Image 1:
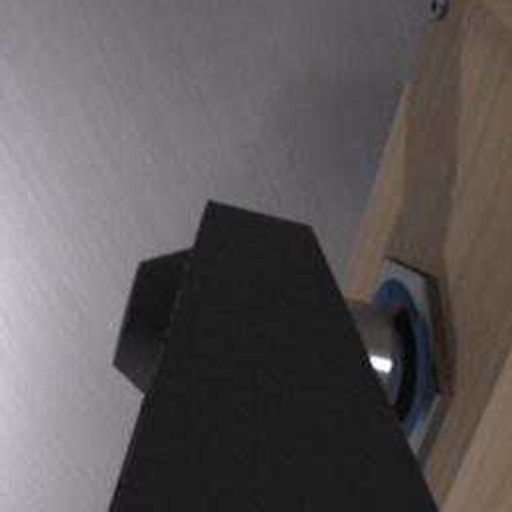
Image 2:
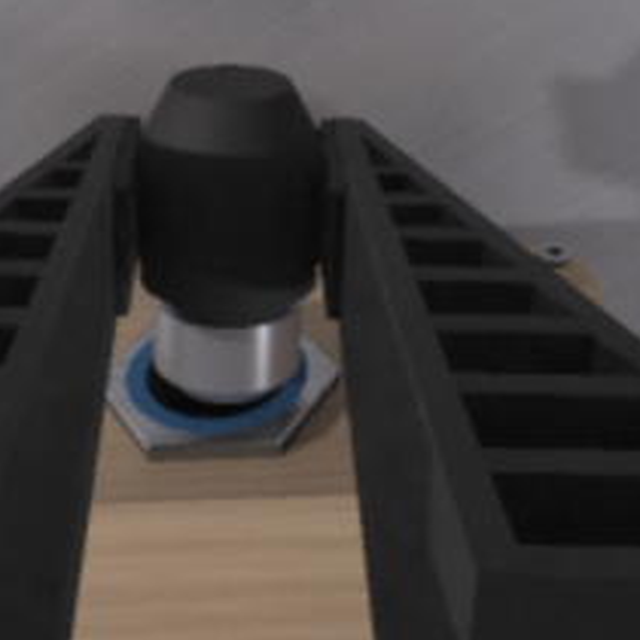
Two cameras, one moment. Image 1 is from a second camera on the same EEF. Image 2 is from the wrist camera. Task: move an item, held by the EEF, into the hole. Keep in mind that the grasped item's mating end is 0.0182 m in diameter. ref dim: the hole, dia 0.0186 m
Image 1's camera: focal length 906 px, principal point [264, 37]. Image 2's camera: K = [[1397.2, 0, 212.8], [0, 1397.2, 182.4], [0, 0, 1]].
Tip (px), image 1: [386, 373]
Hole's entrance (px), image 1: [392, 359]
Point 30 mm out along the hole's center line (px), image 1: [195, 353]
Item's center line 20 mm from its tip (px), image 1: [253, 342]
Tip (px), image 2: [226, 376]
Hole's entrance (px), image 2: [216, 372]
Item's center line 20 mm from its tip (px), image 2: [228, 229]
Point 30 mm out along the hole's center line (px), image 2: [196, 172]
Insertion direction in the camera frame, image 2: [0.08, 0.85, 0.51]
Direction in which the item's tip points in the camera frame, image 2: [-0.01, 0.93, 0.36]
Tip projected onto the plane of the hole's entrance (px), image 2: [228, 392]
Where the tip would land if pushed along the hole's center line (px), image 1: [403, 374]

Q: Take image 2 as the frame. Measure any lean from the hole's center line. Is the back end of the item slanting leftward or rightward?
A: It slants rightward.

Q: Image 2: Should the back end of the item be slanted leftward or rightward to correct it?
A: It should be slanted leftward.

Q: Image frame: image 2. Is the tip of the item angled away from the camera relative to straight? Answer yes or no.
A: no

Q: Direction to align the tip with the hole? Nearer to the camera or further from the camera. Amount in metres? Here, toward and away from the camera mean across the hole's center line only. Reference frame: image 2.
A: 0.0043 m further

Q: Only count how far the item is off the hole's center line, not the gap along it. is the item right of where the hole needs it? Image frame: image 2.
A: yes

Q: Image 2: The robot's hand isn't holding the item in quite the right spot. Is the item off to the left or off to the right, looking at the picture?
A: It's off to the right.
